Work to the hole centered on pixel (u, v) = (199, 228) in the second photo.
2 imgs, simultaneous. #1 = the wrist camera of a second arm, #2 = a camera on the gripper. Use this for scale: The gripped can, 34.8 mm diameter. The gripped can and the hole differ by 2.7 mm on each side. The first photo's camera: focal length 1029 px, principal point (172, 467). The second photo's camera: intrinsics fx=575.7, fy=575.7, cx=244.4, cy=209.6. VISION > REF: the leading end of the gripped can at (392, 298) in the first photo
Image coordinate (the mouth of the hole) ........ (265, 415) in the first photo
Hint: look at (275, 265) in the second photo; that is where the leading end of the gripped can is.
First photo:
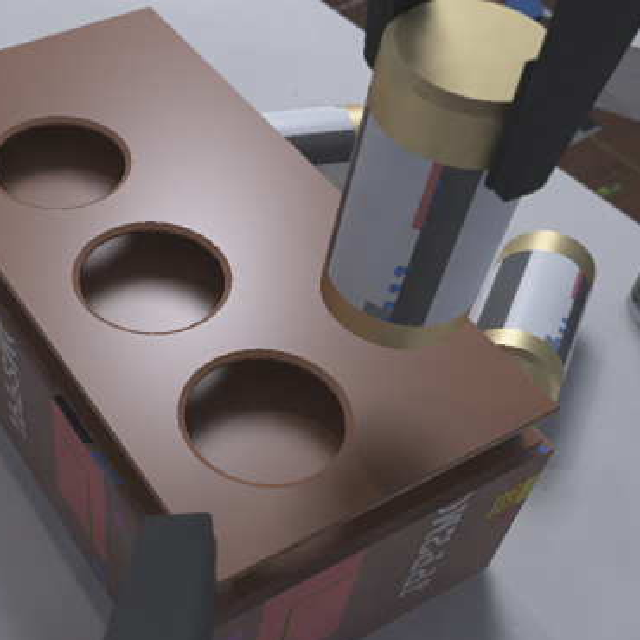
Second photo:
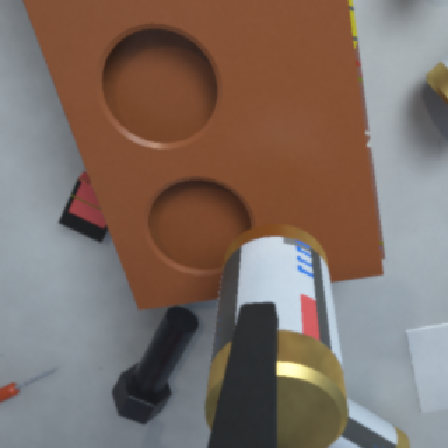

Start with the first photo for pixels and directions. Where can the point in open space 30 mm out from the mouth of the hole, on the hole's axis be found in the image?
(280, 331)
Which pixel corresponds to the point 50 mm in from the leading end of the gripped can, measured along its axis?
(455, 116)
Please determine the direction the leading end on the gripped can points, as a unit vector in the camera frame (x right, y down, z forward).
[-0.06, 0.56, 0.82]
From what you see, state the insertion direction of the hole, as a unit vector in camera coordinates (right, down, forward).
[-0.04, 0.58, 0.81]
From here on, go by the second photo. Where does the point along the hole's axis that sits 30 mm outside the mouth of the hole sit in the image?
(188, 271)
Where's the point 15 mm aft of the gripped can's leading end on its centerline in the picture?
(275, 292)
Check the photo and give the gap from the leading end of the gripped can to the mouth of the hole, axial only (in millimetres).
28.8 mm
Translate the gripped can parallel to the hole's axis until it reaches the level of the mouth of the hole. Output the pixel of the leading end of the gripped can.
(276, 223)
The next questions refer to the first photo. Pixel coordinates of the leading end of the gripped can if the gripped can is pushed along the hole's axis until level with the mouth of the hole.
(368, 379)
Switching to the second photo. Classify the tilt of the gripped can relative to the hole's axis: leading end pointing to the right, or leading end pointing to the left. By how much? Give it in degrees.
Left, 1 deg
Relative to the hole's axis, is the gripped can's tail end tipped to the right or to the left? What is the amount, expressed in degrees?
Right, 1 deg
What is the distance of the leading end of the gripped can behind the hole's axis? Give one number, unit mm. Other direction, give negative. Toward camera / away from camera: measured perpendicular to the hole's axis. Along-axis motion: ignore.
-6.9
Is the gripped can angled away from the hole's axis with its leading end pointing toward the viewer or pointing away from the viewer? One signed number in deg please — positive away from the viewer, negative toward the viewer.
-2
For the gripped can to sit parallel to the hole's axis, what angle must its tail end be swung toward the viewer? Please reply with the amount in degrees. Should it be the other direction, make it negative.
2
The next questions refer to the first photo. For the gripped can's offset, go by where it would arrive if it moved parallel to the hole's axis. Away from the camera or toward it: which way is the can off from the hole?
away
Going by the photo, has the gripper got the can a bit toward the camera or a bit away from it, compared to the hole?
A bit away from the camera, 18.9 mm.
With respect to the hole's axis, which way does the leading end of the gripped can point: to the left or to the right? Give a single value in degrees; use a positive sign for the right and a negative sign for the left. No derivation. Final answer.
-2
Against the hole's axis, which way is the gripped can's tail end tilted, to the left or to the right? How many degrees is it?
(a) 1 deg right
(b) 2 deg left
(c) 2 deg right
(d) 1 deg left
c
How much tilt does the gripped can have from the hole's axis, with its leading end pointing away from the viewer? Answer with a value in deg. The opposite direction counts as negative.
1
